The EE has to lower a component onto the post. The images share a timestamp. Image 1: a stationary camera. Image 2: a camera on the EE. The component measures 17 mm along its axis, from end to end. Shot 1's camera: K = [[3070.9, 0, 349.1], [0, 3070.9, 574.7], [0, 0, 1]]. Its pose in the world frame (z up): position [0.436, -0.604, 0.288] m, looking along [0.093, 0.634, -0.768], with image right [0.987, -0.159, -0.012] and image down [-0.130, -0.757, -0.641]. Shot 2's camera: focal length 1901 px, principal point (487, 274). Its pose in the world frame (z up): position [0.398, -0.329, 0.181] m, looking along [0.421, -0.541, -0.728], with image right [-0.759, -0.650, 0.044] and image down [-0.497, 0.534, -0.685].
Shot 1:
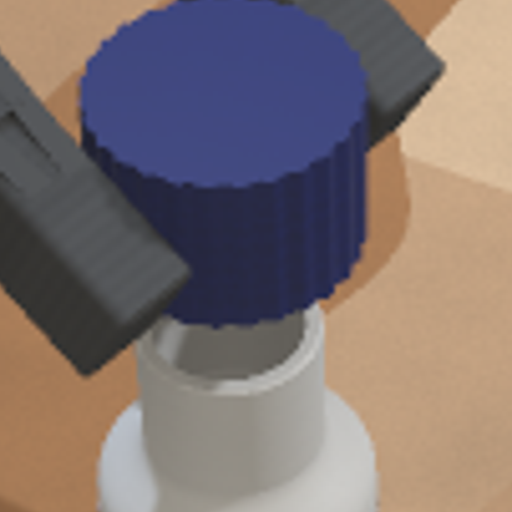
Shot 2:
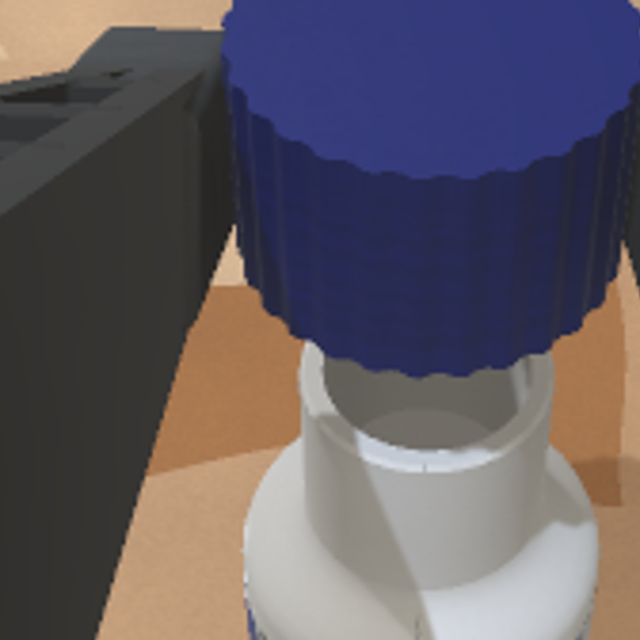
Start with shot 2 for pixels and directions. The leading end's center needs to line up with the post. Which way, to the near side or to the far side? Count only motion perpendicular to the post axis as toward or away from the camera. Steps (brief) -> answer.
Shot 2: leading end at (430, 231), post at (427, 367)
Shot 1: leading end at (229, 229), post at (228, 324)
Let g be the gap along the axis, d the offset away from shot 2's camera, and s the offset to the right in shot 2
s ≈ -0.1 mm
In shot 2 it looks 9.1 mm out along the axis: 0.65 g + 0.76 d = 9.1
In shot 1 it looks 8.8 mm out along the axis: 0.7 g - 0.5 d - 0.51 s = 8.8
Solving: g = 13.1 mm, d = 0.8 mm
So: near side
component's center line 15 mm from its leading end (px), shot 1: (223, 106)
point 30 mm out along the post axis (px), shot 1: (213, 86)
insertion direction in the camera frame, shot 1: [0.01, 0.64, 0.77]
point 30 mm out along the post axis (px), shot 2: (438, 44)
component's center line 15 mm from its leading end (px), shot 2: (434, 59)
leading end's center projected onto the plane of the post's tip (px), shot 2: (426, 358)
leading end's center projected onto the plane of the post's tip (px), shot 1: (235, 328)
